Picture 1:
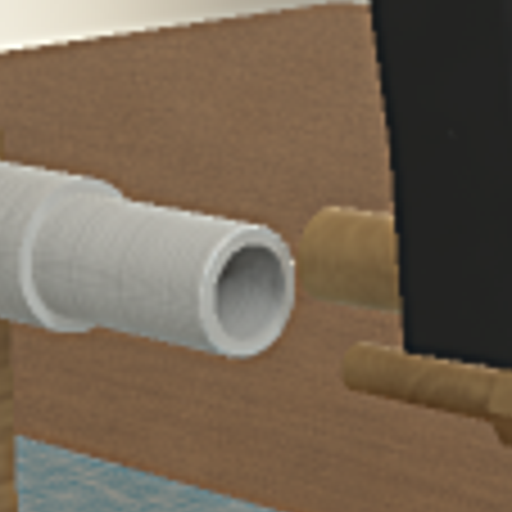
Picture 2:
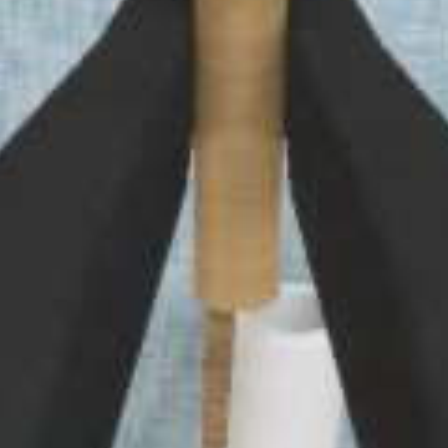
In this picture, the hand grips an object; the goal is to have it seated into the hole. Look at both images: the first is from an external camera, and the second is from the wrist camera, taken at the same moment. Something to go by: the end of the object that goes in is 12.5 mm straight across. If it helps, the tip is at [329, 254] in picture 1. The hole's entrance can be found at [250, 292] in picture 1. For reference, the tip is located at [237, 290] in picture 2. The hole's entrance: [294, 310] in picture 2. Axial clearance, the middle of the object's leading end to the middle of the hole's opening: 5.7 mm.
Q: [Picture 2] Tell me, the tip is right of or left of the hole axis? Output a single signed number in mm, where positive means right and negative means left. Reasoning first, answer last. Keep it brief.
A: Tip at [237, 290], hole at [294, 310]
Gap along the axis ≈ 5.7 mm
Pushed straight in, it lands at [234, 322]
Its miss has a component of 58.2 px left
Scale that way ≈ 6.7 px/mm
Offset = 58.2 / 6.7 = 8.7 mm
So: -8.7
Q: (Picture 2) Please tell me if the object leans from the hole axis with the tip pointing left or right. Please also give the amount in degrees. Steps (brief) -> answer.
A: Tip at [237, 290]
30 mm back along its center line: [239, 102]
If it were straight, that would be at [249, 101]
The difference has a component of 9.6 px left
At about 7.33 px/mm, that's 9.6 / 7.33 = 1.3 mm
Its back end leans asin(1.3 / 30) = 2° that way, so its tip points right
So: 2° right
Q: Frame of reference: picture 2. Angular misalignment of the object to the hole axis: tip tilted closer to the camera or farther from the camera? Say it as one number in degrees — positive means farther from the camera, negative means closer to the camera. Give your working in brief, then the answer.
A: If it were straight, the object would be seen about 60° from end-on
It's seen about 58° from end-on
Its back end leans 60 - 58 = 2° closer to the camera, so its tip points farther from the camera
So: 2
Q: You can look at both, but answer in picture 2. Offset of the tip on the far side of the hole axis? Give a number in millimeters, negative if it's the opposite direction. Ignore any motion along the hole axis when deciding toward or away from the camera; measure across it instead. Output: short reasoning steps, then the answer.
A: Picture 2: tip at [237, 290], hole at [294, 310]
Picture 1: tip at [329, 254], hole at [250, 292]
Let g be the gap along the axis, d the offset away from picture 2's camera, and s the offset to the right in picture 2
s ≈ -8.7 mm
In picture 2 it looks 2.3 mm out along the axis: 0.86 g + 0.51 d + 0.01 s = 2.3
In picture 1 it looks -7.0 mm across the axis (down is positive): 0.96 d + 0.26 s = -7.0
Solving: g = 5.7 mm, d = -4.9 mm
So: -4.9
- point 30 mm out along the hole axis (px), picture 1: [421, 329]
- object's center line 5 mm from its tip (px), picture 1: [358, 258]
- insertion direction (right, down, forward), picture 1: [-0.76, -0.14, 0.64]
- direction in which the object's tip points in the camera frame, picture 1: [-0.78, -0.11, 0.61]
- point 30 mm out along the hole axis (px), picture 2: [309, 130]
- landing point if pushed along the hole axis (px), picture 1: [298, 248]
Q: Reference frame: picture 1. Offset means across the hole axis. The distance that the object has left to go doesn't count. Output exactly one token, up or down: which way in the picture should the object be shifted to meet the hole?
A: down
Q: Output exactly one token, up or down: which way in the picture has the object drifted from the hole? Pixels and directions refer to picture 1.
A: up
